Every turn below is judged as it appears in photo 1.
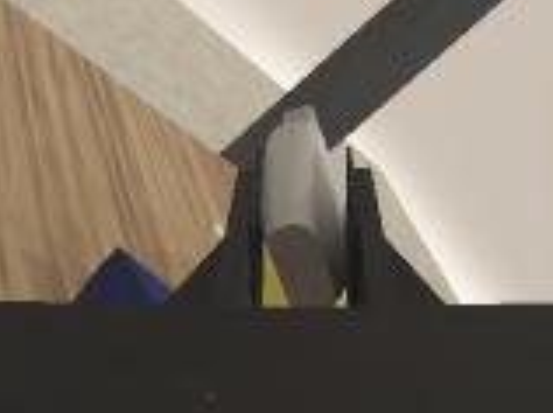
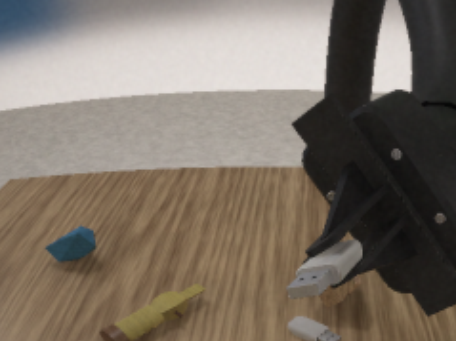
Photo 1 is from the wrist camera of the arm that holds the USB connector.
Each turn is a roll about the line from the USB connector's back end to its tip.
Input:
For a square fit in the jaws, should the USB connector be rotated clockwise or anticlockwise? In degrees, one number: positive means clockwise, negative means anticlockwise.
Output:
18
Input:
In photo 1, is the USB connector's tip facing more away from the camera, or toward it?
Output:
Away
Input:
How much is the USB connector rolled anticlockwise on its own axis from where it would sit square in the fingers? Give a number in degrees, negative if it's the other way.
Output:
18
